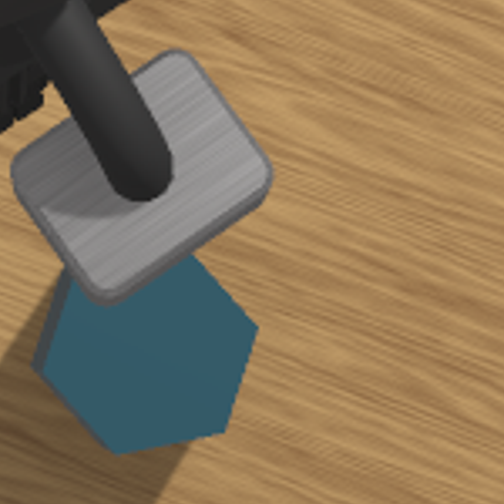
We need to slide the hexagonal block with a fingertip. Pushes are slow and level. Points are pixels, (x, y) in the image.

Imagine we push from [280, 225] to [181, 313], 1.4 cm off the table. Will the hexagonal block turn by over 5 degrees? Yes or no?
No
